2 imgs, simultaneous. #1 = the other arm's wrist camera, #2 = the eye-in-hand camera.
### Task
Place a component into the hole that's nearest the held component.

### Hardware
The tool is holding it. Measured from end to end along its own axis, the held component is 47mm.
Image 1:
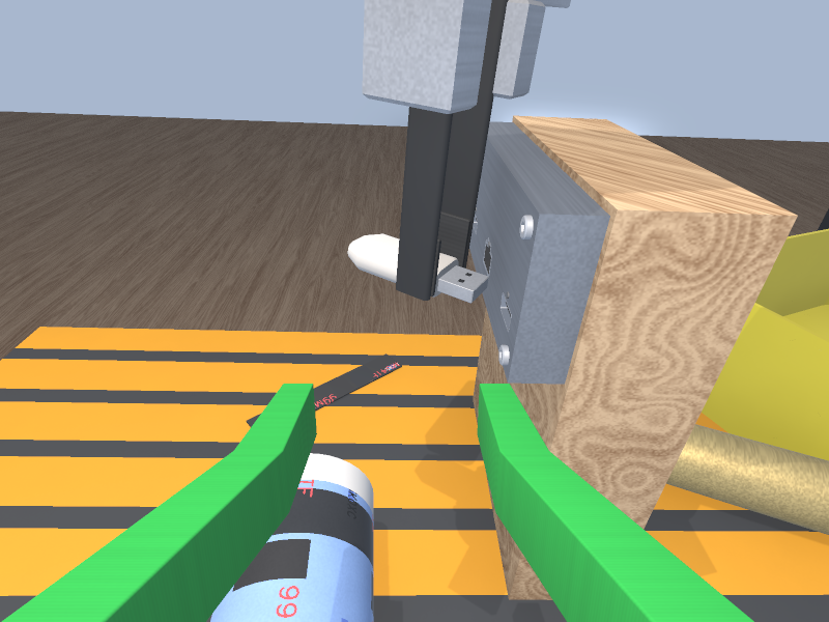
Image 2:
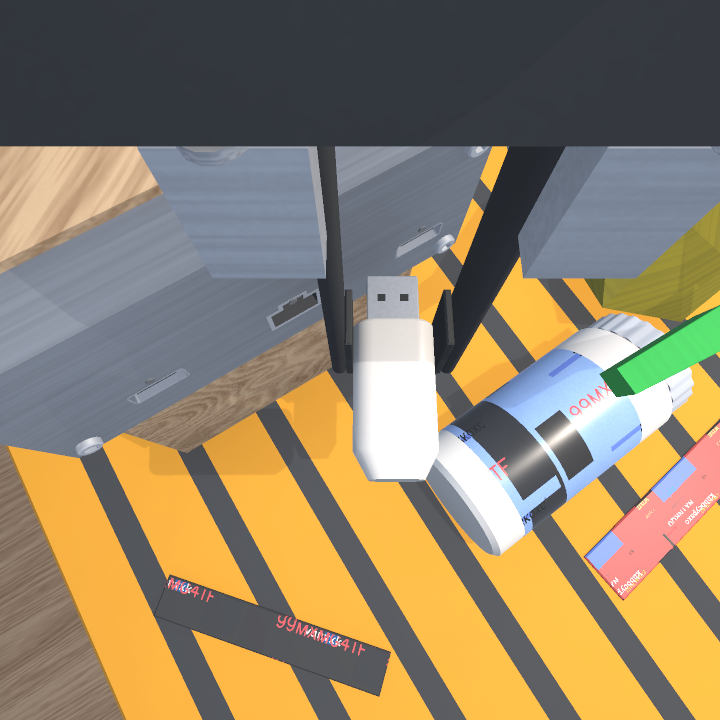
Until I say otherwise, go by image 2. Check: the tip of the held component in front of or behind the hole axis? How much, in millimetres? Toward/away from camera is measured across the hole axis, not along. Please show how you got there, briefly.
Image 2: tip at (391, 280), hole at (418, 240)
Image 1: tip at (480, 289), hole at (505, 311)
Let g be the gap along the axis, d the offset away from image 2's camera, and s the offset to the right in image 2
s ≈ -10.8 mm
In image 2 it looks 3.5 mm out along the axis: 0.93 g + 0.36 d + 0.02 s = 3.5
In image 1 it looks -6.5 mm across the axis (down is positive): 0.98 d + 0.18 s = -6.5
Solving: g = 5.8 mm, d = -4.6 mm
Answer: 4.6 mm in front

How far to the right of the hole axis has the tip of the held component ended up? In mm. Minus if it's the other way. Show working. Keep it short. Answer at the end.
Tip at (391, 280), hole at (418, 240)
Gap along the axis ≈ 5.7 mm
Pushed straight in, it lands at (378, 262)
Its miss has a component of 44.9 px to the left
Scale that way ≈ 4.15 px/mm
Offset = 44.9 / 4.15 = 10.8 mm
Answer: -10.8

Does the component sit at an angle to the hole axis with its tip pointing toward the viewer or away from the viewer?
away
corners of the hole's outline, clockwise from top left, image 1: (502, 292), (511, 315), (508, 331), (500, 307)
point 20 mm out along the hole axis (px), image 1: (436, 309)
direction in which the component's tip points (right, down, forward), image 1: [0.85, 0.34, -0.40]
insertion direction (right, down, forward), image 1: [1.00, 0.03, 0.03]
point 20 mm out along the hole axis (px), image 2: (465, 304)
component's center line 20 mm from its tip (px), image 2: (393, 358)
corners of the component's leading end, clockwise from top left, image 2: (366, 275), (417, 275), (415, 284), (366, 284)
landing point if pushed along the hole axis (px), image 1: (498, 290)

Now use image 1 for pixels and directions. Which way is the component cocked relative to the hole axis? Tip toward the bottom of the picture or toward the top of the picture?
down

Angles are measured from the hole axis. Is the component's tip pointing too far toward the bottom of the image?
Yes
